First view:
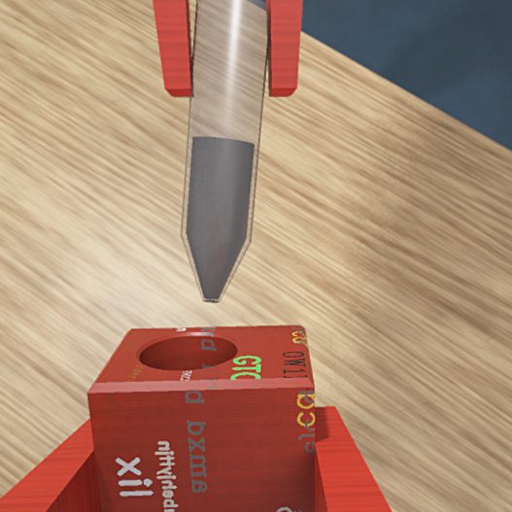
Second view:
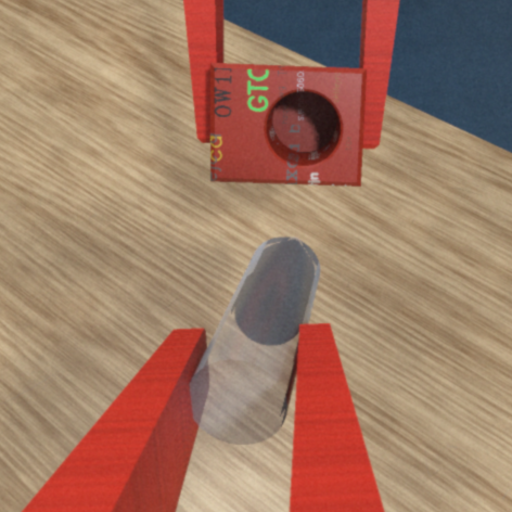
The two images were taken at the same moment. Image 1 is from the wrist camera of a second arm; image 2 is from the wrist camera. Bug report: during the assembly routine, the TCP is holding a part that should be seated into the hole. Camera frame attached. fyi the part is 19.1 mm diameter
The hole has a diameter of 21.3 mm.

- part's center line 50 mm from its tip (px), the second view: (262, 331)
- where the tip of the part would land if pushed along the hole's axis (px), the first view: (211, 303)
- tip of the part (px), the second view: (294, 244)
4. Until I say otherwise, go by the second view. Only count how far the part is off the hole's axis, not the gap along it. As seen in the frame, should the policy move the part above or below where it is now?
Above
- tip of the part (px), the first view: (211, 301)
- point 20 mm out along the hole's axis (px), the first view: (182, 260)
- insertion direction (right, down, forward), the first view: [0.01, 0.95, 0.30]
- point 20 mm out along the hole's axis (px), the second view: (302, 135)
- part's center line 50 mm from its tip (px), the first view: (225, 112)
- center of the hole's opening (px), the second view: (303, 129)
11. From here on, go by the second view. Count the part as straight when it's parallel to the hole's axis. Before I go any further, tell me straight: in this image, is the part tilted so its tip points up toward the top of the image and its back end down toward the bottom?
Yes
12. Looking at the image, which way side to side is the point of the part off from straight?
Right
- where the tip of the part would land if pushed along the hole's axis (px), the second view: (294, 244)
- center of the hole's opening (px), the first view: (188, 349)
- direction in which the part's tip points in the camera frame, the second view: [0.09, -0.36, 0.93]
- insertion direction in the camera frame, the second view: [-0.03, -0.23, 0.97]
